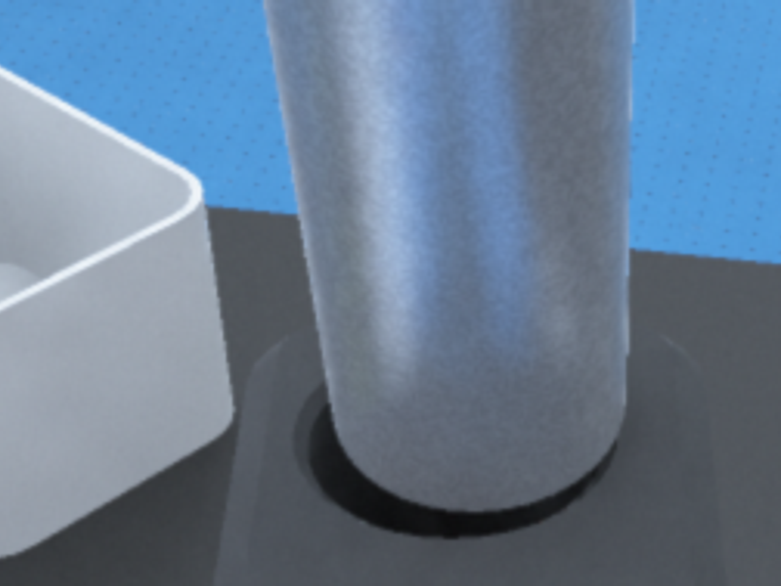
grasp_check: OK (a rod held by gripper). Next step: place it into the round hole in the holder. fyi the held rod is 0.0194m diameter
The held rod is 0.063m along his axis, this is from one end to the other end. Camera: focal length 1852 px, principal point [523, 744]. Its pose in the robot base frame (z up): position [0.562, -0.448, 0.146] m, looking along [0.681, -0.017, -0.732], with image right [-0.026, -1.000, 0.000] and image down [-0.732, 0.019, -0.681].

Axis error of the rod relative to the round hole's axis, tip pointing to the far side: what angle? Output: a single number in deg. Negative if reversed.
9

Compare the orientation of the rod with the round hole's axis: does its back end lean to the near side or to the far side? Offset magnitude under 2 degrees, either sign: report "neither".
Near side

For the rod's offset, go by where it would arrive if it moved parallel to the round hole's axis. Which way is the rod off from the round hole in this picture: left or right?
right

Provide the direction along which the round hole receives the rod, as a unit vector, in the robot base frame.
[0.01, 0.00, -1.00]

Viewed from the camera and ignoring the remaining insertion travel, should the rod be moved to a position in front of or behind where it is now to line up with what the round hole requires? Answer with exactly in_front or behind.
in_front

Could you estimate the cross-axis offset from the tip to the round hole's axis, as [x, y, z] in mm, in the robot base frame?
[-0.9, 1.6, 0.0]

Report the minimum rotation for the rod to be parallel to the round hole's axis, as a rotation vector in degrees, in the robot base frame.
[2, 9, 0]

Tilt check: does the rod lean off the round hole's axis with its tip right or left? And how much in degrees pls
Right, 2 degrees

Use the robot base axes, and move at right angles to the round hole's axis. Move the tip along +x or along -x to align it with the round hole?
-x

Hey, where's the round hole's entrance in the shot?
[455, 431]

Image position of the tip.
[479, 399]

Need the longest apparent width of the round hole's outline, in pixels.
296 px

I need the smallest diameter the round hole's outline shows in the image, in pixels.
184 px

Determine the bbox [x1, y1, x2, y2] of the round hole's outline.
[306, 344, 602, 528]

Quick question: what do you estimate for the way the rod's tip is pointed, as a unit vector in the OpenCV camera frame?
[0.03, 0.55, 0.83]

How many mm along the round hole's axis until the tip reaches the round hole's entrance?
2.0 mm

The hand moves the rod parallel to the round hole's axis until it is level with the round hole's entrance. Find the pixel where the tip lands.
[479, 422]

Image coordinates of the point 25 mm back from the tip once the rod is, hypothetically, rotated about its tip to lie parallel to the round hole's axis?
[471, 37]

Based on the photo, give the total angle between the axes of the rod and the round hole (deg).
9 degrees

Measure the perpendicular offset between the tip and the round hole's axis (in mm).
1.9 mm
